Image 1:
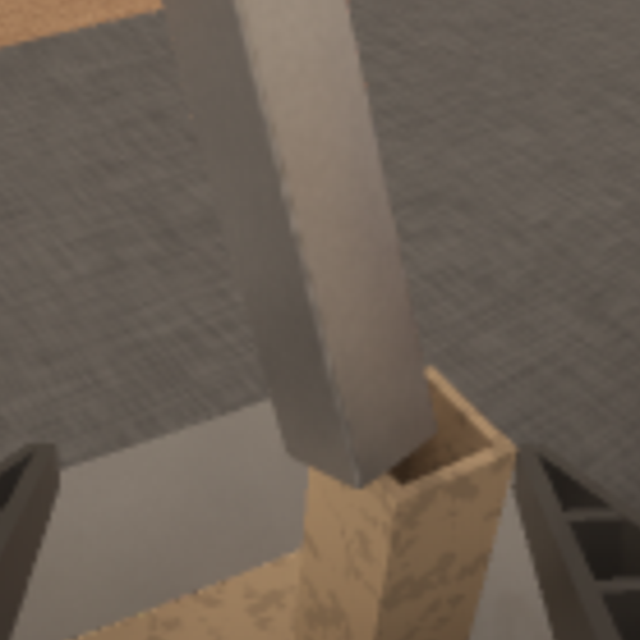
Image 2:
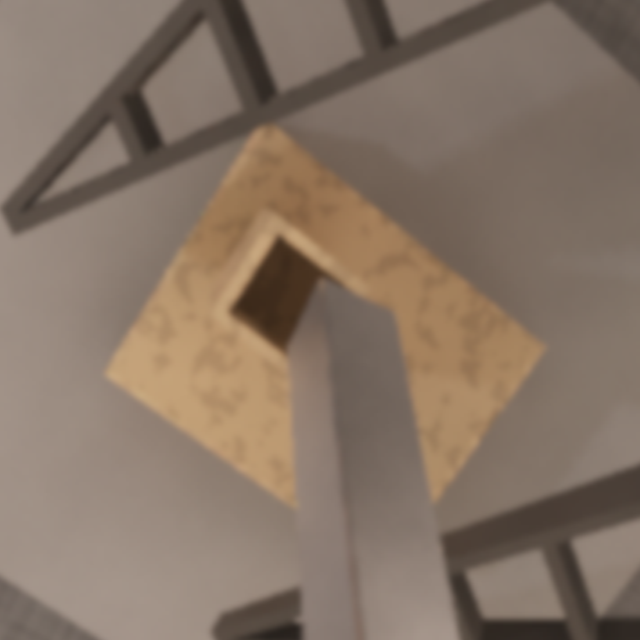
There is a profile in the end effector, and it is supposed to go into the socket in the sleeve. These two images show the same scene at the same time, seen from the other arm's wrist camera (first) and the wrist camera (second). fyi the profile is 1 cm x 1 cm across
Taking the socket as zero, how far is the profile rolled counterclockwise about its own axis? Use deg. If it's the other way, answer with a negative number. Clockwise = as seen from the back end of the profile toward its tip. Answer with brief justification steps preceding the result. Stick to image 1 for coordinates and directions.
Across its tip, its midline runs from (320, 471) to (400, 412)
Matched to the socket, that would run from (313, 467) to (407, 416)
So it's rolled about 11° counterclockwise
Answer: 11

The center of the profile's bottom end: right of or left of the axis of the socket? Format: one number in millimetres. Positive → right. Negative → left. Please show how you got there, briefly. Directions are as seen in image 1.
Tip at (361, 441), socket at (415, 430)
Gap along the axis ≈ 2.2 mm
Pushed straight in, it lands at (359, 459)
Its miss has a component of 51.1 px left
Scale that way ≈ 11.08 px/mm
Offset = 51.1 / 11.08 = 4.6 mm
Answer: -4.6

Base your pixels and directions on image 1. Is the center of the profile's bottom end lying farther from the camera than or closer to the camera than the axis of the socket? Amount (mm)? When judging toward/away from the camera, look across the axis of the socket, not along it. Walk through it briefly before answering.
Tip at (361, 441), socket at (415, 430)
Gap along the axis ≈ 2.2 mm
Pushed straight in, it lands at (359, 459)
Its miss has a component of 36.4 px closer to the camera
Scale that way ≈ 7.57 px/mm
Offset = 36.4 / 7.57 = 4.8 mm
Answer: 4.8 mm closer

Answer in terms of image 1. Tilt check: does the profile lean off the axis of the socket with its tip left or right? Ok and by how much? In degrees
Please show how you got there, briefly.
Tip at (361, 441)
30 mm back along its center line: (284, 129)
If it were straight, that would be at (396, 146)
The difference has a component of 116.3 px left
At about 13.34 px/mm, that's 116.3 / 13.34 = 8.7 mm
Its back end leans asin(8.7 / 30) = 17° that way, so its tip points right
Answer: 17° right

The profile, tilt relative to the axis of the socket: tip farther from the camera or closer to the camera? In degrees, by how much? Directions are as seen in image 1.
6° closer
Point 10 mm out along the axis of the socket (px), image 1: (428, 347)
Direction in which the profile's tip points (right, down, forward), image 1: [0.22, 0.90, 0.37]
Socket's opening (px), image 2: (290, 302)
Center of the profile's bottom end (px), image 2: (341, 333)
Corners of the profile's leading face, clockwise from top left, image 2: (320, 276), (398, 313), (361, 388), (284, 353)
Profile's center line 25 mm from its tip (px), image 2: (353, 433)
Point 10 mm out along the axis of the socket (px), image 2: (294, 308)
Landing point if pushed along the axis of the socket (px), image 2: (339, 332)
